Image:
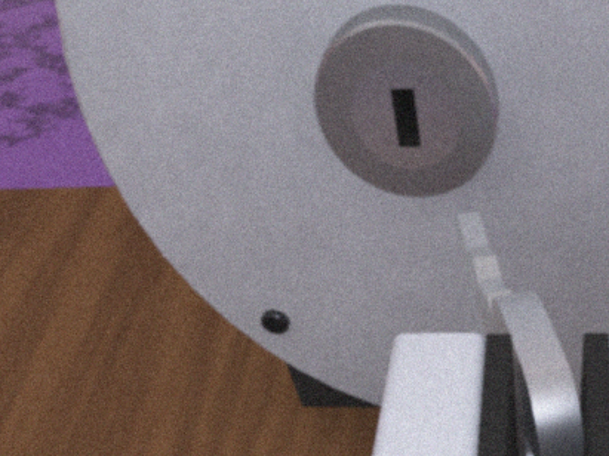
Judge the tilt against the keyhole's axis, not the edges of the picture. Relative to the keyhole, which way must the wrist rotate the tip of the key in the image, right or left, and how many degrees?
Right, 12.9 degrees
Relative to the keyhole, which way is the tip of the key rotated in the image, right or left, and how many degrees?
Left, 12.9 degrees
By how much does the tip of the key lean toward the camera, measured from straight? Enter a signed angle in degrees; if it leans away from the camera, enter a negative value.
-8.3°
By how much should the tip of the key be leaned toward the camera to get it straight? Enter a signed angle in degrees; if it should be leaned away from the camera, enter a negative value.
8.3°
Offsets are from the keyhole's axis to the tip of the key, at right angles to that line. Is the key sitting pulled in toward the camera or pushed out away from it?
Pushed out away from the camera, 6 mm.
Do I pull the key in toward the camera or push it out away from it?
Pull it in toward the camera, 6 mm.
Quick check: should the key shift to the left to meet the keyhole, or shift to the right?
It should shift to the left.
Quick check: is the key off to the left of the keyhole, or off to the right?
It's off to the right.
